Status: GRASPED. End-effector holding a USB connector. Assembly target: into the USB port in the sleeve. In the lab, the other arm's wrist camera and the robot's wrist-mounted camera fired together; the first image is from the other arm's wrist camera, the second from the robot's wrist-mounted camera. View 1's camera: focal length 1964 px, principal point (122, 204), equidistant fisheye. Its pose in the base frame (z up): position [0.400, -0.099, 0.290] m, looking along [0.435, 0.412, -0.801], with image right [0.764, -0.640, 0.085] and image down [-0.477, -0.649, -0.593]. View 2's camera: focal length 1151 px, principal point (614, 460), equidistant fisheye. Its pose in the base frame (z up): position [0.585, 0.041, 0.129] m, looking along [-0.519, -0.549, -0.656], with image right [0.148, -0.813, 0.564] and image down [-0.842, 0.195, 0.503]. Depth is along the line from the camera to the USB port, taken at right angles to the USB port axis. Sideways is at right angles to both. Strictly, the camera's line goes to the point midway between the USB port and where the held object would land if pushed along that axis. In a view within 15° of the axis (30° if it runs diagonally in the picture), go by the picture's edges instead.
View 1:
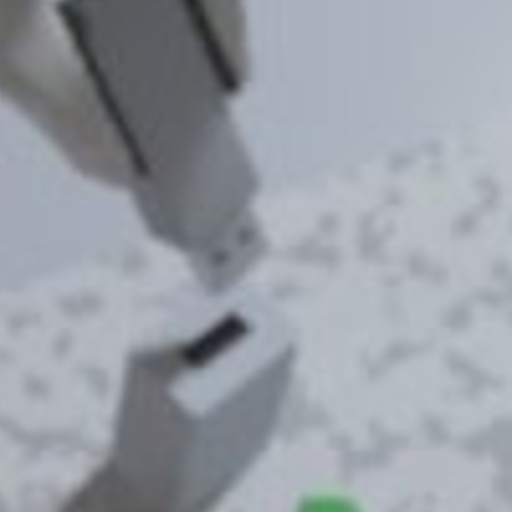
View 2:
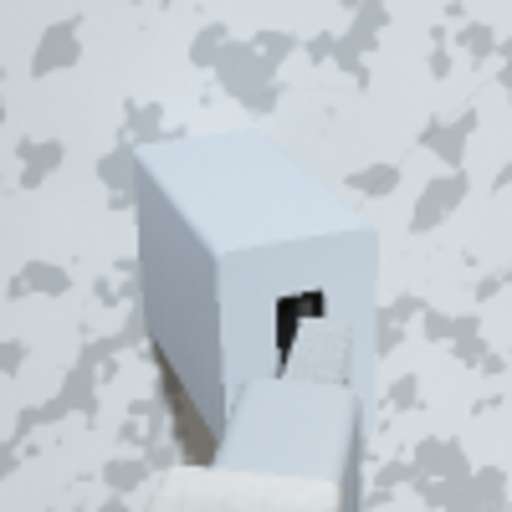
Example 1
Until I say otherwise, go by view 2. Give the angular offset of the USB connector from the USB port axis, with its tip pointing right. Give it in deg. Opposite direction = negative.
31
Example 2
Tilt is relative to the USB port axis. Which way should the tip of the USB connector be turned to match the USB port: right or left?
Left
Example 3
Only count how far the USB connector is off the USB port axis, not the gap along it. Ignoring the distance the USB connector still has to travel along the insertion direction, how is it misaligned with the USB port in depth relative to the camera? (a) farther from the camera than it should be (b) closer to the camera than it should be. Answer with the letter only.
b
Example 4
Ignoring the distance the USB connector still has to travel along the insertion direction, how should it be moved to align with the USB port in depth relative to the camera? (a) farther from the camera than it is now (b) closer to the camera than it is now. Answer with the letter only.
a
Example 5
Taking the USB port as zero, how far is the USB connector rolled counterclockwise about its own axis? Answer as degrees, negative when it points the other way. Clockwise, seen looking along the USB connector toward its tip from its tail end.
0
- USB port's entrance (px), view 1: (215, 340)
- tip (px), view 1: (236, 271)
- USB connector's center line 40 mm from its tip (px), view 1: (137, 60)
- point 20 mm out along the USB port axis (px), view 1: (232, 267)
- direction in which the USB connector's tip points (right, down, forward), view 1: [0.38, 0.76, 0.52]
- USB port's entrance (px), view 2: (301, 350)
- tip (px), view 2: (328, 373)
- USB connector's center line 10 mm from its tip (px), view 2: (307, 448)
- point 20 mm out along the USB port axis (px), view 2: (386, 452)
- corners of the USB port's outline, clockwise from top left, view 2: (276, 298), (323, 289), (325, 400), (280, 410)
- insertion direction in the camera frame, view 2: [-0.56, -0.50, 0.66]
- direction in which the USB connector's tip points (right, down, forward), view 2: [-0.02, -0.65, 0.76]
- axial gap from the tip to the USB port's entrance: 12.6 mm
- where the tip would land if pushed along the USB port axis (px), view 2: (279, 315)
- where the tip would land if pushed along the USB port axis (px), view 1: (226, 316)
